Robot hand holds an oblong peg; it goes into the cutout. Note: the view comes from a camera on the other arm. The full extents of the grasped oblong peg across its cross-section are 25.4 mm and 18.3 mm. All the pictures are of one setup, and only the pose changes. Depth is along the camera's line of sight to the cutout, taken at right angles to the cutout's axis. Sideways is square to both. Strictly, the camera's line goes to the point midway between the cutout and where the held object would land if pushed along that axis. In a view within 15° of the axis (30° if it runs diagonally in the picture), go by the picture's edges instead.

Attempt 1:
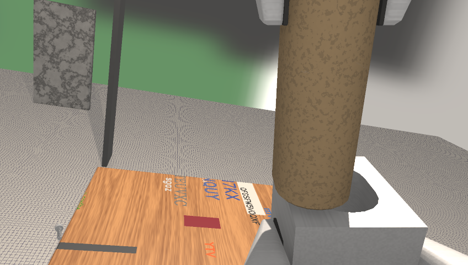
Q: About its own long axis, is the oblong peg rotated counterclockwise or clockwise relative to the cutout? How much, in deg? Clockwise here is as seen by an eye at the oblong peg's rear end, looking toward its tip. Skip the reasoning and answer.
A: 0 deg

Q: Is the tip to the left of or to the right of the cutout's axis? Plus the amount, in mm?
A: 7.4 mm left

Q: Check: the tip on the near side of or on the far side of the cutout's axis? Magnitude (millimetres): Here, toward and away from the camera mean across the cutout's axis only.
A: 5.4 mm to the near side

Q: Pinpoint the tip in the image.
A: (308, 183)

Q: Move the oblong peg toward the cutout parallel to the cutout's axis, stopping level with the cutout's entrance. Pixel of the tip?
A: (307, 190)

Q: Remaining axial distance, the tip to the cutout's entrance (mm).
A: 2.1 mm

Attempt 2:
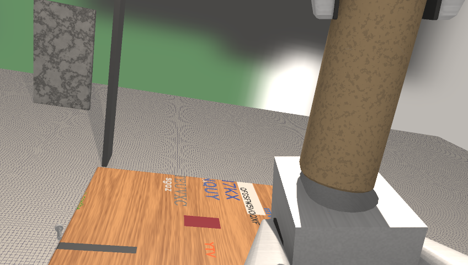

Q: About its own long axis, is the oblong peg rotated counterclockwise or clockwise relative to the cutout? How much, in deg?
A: 10 deg clockwise

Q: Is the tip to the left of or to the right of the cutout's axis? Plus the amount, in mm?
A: 1.2 mm left

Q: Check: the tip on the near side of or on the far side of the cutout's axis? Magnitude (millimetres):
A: 1.5 mm to the near side

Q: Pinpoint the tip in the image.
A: (333, 174)

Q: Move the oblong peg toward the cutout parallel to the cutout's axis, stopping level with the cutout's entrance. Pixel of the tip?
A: (331, 186)

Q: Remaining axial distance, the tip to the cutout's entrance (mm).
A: 3.8 mm

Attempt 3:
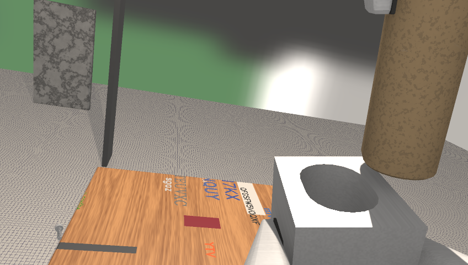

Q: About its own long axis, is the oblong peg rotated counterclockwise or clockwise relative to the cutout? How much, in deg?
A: 16 deg clockwise

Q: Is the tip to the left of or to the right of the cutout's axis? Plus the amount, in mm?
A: 13.9 mm right

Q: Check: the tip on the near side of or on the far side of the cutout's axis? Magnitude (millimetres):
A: 13.6 mm to the far side

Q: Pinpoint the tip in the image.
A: (395, 161)

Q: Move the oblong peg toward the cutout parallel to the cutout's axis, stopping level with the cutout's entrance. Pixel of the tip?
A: (392, 174)

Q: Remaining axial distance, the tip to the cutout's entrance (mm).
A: 4.2 mm

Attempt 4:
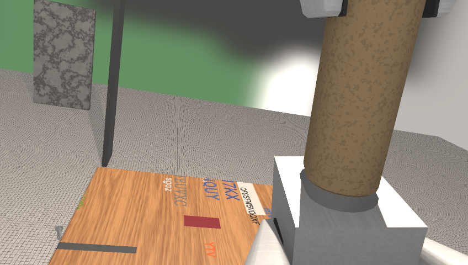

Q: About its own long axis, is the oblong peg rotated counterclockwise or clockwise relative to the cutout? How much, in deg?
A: 8 deg clockwise

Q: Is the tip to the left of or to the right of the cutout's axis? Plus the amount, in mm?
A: 0.0 mm

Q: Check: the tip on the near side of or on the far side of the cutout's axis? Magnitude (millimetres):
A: 0.1 mm to the far side

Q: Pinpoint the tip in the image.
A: (337, 174)

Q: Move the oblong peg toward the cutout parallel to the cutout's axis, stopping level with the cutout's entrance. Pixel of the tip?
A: (336, 184)

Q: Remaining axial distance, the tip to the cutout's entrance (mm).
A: 3.4 mm

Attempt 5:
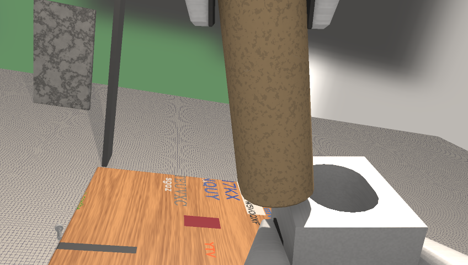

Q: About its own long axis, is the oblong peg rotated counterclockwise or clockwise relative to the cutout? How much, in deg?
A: 5 deg counterclockwise

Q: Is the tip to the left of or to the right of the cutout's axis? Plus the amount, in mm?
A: 16.3 mm left

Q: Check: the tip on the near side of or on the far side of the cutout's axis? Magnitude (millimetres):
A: 7.6 mm to the near side

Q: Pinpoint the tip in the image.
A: (273, 185)

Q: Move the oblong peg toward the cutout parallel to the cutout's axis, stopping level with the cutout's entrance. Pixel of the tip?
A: (273, 190)

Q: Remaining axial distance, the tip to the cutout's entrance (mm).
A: 1.7 mm

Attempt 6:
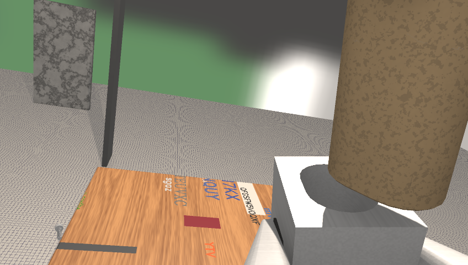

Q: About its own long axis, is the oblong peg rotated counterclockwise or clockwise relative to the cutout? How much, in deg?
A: 37 deg counterclockwise

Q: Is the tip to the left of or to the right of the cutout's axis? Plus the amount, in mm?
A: 10.1 mm right

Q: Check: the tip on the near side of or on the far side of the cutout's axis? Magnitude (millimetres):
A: 9.0 mm to the near side

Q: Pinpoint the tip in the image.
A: (381, 181)

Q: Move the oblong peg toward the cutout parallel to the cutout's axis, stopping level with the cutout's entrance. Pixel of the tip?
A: (375, 211)

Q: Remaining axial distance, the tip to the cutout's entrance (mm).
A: 8.2 mm

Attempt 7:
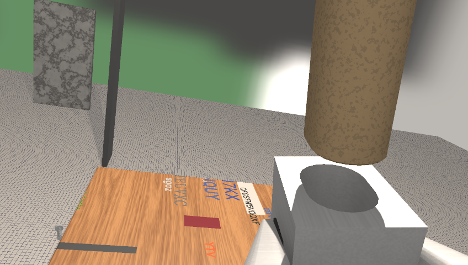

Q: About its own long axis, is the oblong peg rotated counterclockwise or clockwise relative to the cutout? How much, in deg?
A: 0 deg

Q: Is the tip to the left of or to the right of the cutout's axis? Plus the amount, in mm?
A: 0.0 mm

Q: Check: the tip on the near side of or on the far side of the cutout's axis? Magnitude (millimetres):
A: 0.0 mm

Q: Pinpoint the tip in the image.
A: (342, 144)

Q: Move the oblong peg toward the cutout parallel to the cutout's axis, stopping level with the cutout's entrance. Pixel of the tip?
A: (336, 185)

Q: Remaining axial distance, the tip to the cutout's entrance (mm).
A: 12.1 mm

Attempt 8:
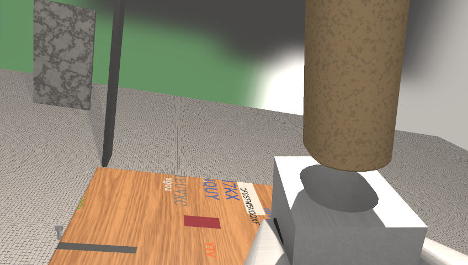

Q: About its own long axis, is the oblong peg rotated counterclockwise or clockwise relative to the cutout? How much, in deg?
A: 2 deg counterclockwise

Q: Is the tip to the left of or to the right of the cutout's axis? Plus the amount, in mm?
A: 0.6 mm right

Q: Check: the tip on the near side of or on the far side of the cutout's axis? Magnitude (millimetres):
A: 3.9 mm to the near side

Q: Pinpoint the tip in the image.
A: (343, 150)

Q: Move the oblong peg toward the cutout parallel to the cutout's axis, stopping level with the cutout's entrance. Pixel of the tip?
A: (337, 192)

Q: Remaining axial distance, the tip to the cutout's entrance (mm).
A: 12.1 mm
